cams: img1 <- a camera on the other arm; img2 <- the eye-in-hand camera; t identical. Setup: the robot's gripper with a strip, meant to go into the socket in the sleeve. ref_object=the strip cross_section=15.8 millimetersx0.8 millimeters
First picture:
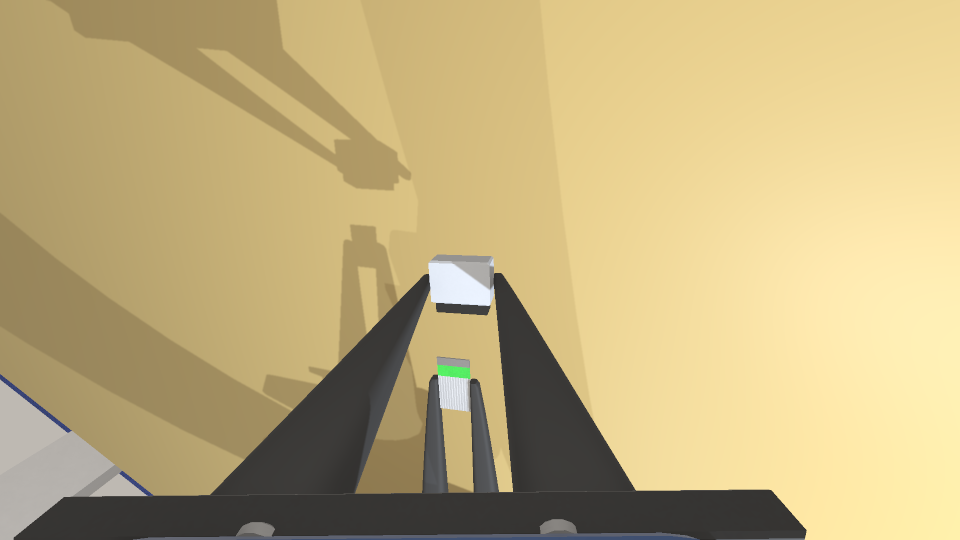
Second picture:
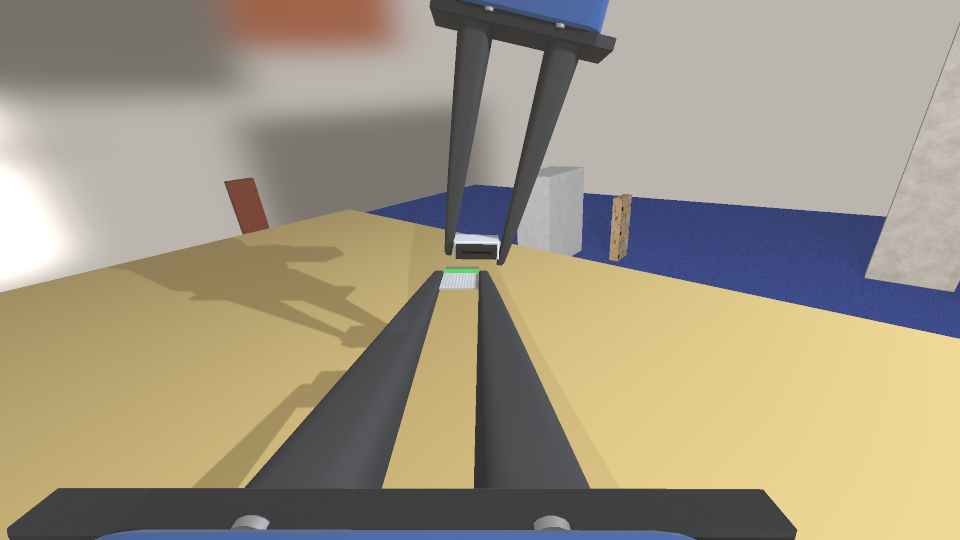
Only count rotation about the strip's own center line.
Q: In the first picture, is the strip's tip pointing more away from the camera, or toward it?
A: Toward
